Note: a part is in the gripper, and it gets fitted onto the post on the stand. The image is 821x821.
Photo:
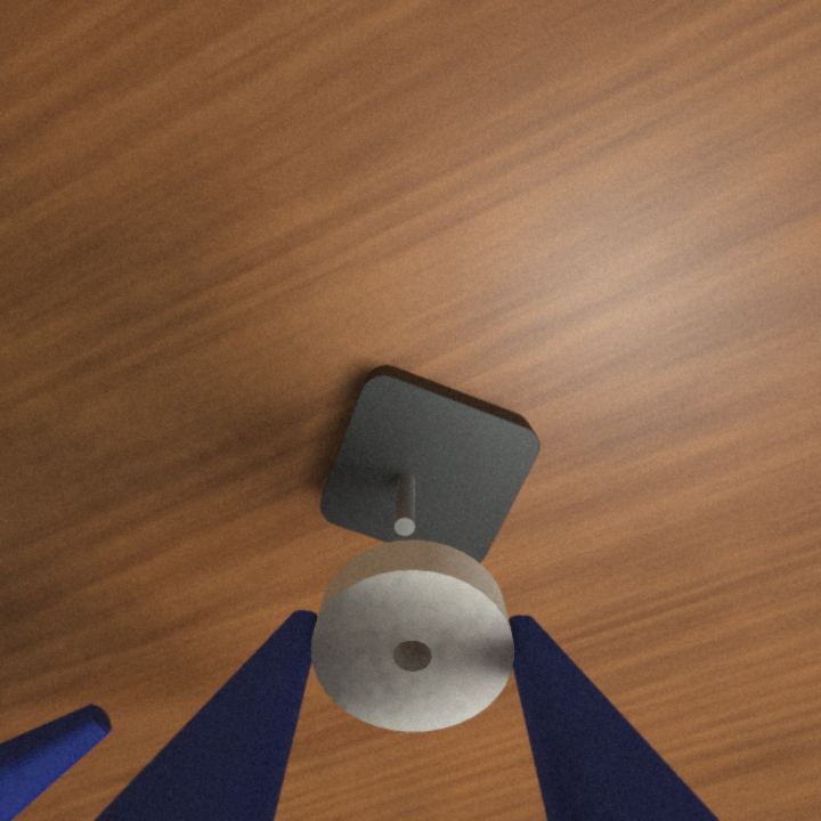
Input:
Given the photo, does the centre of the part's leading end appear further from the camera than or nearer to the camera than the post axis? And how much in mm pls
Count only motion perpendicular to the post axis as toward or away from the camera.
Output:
0.7 mm nearer
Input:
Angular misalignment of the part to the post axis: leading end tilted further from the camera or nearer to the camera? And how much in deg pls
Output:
0°
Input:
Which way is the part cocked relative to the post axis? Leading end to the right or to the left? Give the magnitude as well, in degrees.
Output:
0°
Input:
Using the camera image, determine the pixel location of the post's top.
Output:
(404, 526)
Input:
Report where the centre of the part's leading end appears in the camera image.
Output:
(413, 619)
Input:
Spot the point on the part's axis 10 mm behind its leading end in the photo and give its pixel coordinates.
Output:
(412, 652)
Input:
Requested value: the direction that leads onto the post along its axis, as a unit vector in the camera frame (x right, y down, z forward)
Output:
[0.01, -0.32, 0.95]
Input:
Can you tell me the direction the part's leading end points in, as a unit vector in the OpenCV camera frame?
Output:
[0.01, -0.32, 0.95]
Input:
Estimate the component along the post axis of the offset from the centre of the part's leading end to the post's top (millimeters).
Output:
40.7
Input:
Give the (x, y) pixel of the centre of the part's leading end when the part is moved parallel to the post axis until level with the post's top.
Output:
(414, 525)
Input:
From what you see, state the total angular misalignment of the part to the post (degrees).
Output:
0
